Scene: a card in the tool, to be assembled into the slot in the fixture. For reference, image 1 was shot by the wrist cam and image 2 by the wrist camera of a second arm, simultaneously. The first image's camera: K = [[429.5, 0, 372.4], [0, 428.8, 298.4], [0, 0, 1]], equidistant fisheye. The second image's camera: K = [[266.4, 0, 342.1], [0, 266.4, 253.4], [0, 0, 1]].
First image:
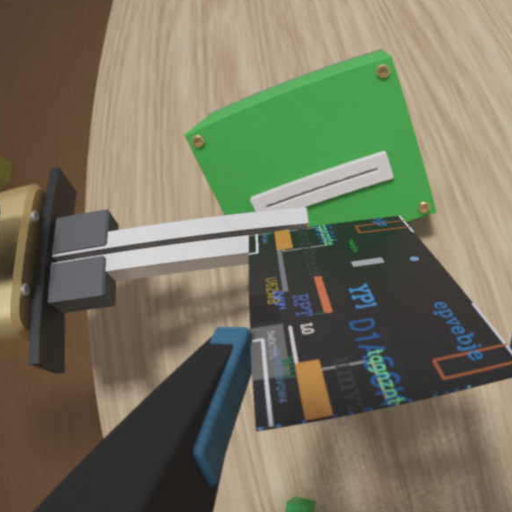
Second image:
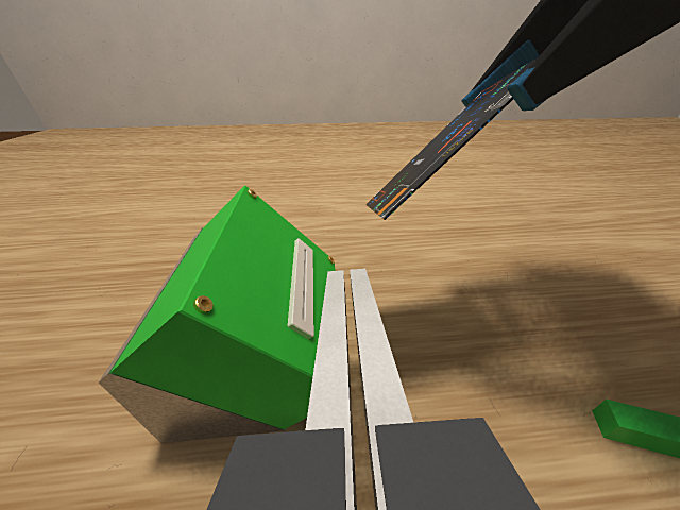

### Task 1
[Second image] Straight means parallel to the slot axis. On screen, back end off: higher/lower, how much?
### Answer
Higher, 5.9°
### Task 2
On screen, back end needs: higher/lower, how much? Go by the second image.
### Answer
Lower, 5.9°
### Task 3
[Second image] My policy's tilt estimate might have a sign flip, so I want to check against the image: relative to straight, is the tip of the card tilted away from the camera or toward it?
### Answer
The tip is tilted toward the camera.
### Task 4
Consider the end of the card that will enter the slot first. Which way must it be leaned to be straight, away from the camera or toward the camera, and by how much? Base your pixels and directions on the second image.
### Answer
Away from the camera, 9.7°
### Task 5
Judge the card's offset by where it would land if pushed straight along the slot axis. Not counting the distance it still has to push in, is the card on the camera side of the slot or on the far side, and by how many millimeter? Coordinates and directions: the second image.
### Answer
On the far side, 2.7 mm.
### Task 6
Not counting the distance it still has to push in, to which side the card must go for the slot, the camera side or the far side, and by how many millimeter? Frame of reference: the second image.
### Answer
To the camera side, 2.7 mm.
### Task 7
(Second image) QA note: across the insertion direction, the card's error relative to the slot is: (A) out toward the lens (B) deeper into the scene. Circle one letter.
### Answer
B
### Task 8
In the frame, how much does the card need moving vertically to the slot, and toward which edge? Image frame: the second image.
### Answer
6.1 mm, toward the bottom edge
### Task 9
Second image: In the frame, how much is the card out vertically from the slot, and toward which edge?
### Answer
6.1 mm, toward the top edge
